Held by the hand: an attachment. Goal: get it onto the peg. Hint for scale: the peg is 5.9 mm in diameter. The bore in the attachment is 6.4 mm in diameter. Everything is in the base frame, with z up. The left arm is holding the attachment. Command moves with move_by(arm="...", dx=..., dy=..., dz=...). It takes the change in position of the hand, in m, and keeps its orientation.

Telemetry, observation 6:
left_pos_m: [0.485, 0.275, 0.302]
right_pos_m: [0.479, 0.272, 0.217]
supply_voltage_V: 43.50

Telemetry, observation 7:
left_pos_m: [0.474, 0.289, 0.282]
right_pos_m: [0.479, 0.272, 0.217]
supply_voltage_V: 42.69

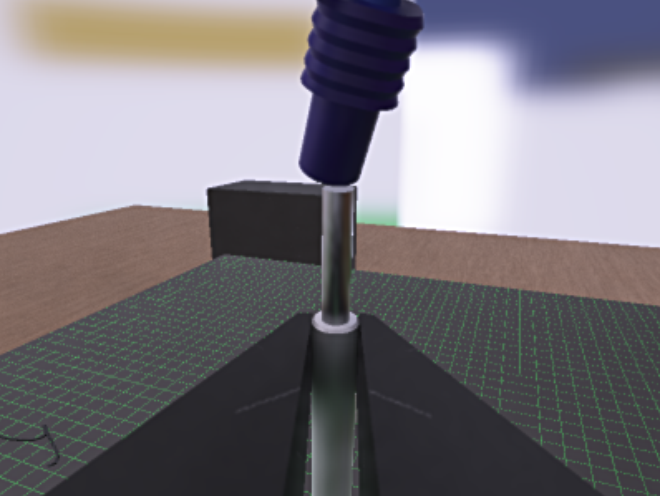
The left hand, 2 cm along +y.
move_by(arm="left", dx=0.000, dy=0.020, dz=0.000)
